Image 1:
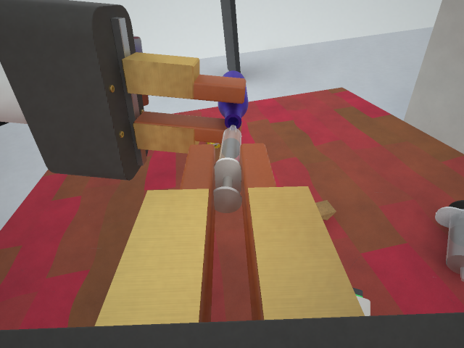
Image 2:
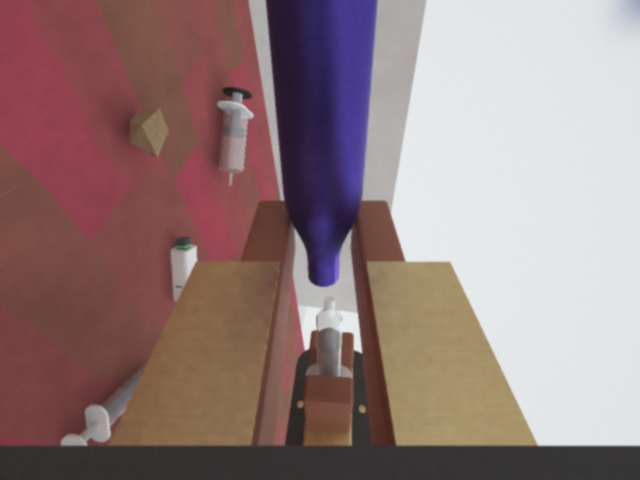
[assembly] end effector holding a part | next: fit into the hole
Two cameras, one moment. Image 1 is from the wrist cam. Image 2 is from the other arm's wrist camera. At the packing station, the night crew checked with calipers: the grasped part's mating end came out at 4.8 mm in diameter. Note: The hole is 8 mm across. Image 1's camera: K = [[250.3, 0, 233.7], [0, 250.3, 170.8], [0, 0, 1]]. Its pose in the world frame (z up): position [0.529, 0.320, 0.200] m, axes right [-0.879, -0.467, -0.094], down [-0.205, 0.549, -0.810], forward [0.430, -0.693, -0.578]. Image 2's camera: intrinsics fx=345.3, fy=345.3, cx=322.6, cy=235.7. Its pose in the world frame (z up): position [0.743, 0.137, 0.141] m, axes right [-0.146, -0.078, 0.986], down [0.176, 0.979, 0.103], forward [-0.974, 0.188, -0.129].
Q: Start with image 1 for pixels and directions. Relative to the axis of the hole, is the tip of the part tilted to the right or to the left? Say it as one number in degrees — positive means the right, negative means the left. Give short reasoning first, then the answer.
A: Tip at [233, 127]
50 mm back along its center line: [228, 171]
If it were straight, that would be at [233, 171]
The difference has a component of 4.5 px to the left
At about 2.01 px/mm, that's 4.5 / 2.01 = 2.2 mm
Its tail end leans asin(2.2 / 50) = 3° that way, so its tip points to the right
Answer: 3
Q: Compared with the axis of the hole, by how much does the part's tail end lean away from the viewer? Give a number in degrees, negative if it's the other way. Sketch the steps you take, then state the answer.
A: If it were straight, the part would be seen about 25° from end-on
It's seen about 25° from end-on
Its tail end leans 25 - 25 = 0°
Answer: 0
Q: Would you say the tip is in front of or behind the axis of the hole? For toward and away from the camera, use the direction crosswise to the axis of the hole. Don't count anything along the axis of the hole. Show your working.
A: Image 1: tip at [233, 127], hole at [233, 122]
Image 2: tip at [329, 299], hole at [323, 275]
Let g be the gap along the axis, d the offset away from image 1's camera, and s the offset to the right in image 1
s ≈ 0.1 mm
In image 1 it looks 3.4 mm out along the axis: 0.41 g + 0.91 d = 3.4
In image 2 it looks 9.8 mm out along the axis: 0.7 g - 0.05 d - 0.71 s = 9.8
Solving: g = 13.9 mm, d = -2.5 mm
Answer: In front
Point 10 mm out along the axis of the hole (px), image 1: [233, 128]
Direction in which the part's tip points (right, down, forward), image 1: [0.04, -0.58, 0.82]
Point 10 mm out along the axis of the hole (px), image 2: [323, 292]
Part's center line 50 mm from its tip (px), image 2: [328, 368]
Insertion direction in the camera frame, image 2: [-0.01, -0.78, -0.63]
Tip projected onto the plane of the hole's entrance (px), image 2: [329, 275]
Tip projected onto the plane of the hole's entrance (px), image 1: [233, 119]
